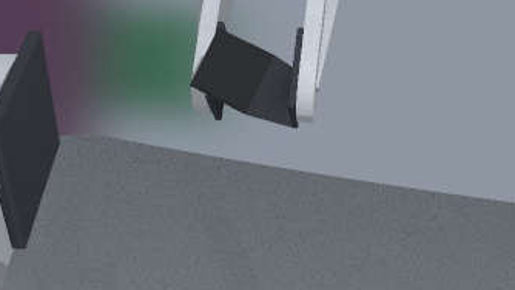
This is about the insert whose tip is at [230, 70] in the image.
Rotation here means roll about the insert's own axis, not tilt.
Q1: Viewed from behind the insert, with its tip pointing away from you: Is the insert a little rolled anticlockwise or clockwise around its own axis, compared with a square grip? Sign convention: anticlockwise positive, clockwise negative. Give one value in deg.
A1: 21
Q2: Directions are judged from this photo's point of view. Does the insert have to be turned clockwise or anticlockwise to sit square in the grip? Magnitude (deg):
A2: 21 degrees anticlockwise
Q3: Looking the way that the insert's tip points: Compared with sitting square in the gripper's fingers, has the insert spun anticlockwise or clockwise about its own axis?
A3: Anticlockwise
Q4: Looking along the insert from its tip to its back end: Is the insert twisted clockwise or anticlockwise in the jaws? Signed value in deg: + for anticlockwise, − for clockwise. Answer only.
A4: -21
